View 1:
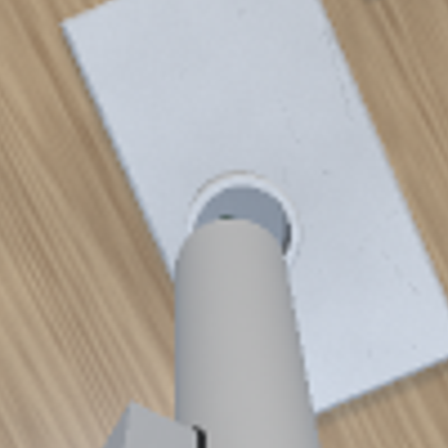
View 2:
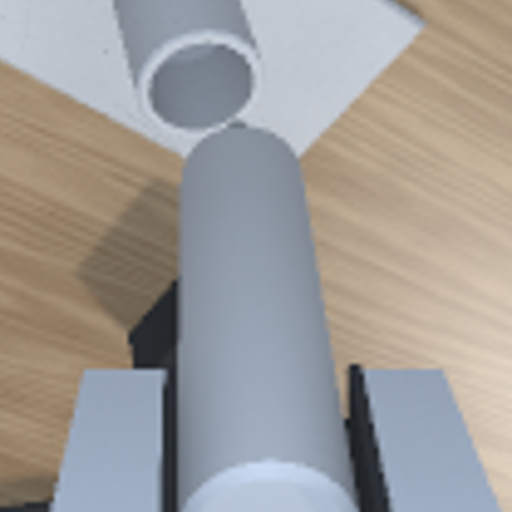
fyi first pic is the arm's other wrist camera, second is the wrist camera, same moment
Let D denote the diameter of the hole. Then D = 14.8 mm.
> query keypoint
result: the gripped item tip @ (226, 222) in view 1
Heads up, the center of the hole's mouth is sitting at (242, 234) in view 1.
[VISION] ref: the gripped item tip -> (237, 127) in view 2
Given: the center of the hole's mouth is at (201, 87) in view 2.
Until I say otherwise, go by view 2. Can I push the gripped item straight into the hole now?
No. Tilt the gripped item's rear end 5° right and 17° to the far side, pivoting on its leading end. Shift the gripped item 3 mm left and 2 mm to the near side. Then slide it straight in.
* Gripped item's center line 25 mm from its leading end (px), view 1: (232, 292)
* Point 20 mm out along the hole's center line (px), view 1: (245, 243)
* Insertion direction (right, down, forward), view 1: [0.03, -0.09, 1.00]
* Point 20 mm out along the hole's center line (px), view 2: (229, 178)
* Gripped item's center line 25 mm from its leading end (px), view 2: (243, 206)
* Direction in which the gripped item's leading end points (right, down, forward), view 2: [0.00, -0.39, 0.92]
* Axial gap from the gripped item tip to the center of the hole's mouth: 9 mm
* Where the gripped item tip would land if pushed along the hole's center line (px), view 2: (225, 89)
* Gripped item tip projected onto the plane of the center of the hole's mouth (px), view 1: (225, 219)
